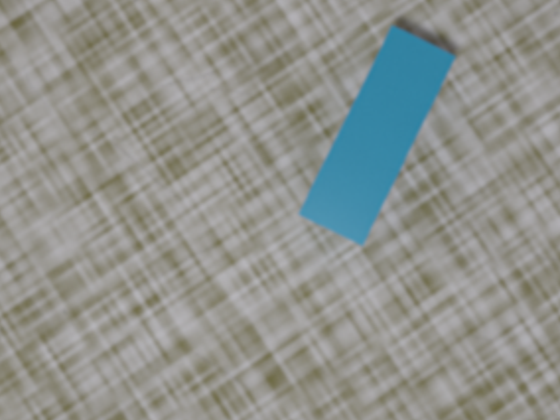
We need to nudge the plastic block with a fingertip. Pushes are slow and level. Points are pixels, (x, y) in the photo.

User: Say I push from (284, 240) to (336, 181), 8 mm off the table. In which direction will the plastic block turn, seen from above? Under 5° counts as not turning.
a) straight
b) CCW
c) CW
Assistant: a
